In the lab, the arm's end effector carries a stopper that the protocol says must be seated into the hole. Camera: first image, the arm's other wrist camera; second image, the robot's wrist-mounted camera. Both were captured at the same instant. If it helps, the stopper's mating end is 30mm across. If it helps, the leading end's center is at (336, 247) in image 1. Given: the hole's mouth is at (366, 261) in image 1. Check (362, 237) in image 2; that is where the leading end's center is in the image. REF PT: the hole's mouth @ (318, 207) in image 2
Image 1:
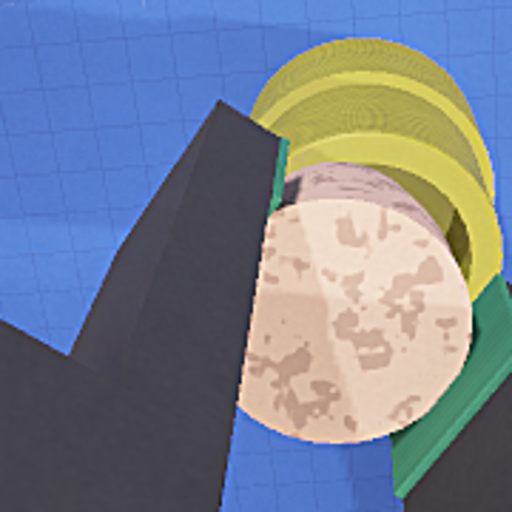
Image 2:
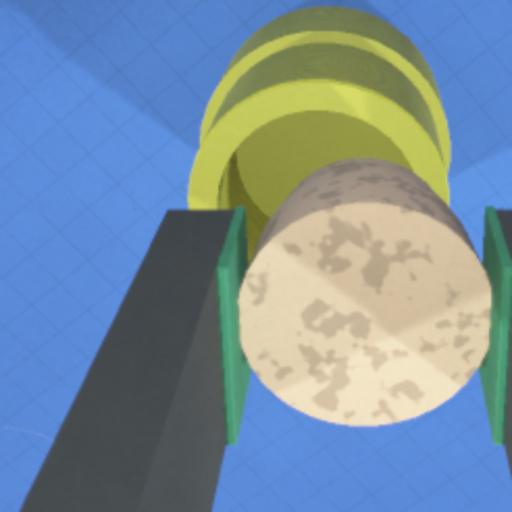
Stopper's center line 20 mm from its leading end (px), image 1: (336, 314)
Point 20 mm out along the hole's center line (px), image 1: (370, 332)
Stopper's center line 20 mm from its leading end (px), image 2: (365, 308)
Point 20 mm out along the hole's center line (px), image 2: (312, 265)
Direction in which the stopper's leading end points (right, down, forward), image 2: [-0.02, -0.37, 0.93]
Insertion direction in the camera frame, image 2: [0.00, -0.34, 0.94]
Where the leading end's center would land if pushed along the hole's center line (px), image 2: (362, 219)
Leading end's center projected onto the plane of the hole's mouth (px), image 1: (336, 227)
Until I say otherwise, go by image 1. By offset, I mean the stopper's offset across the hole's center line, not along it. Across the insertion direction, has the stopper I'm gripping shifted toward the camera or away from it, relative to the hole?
It has shifted toward the camera.
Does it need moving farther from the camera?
Yes.
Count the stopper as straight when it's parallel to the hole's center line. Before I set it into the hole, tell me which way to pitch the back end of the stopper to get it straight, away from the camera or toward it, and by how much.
Away from the camera by 2.3°
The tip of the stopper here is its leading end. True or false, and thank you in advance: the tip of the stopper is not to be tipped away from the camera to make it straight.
True
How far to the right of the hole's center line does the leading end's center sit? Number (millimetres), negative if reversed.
-4
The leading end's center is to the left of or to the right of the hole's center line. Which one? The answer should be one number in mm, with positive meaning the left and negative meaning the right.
+4
